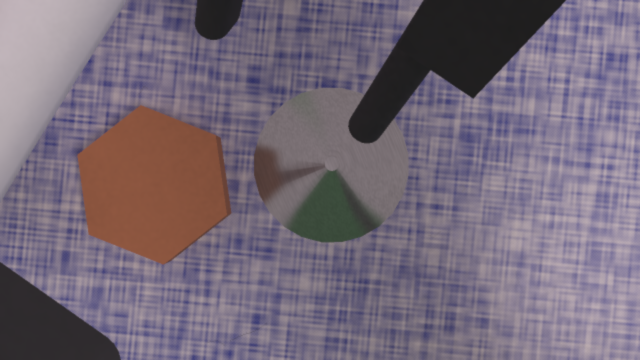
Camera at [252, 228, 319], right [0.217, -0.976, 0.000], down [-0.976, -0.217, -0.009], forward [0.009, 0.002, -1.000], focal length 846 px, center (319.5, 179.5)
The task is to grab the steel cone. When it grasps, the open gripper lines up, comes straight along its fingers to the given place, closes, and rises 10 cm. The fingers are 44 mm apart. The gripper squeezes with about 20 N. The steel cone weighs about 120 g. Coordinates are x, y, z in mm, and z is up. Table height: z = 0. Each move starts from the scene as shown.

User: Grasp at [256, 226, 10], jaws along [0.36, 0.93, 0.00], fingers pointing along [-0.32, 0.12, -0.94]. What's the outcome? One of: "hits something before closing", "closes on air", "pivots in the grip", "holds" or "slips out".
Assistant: slips out

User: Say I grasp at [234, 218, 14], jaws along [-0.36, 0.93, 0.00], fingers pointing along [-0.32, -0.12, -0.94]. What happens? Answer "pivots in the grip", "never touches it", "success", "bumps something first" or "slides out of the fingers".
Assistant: never touches it
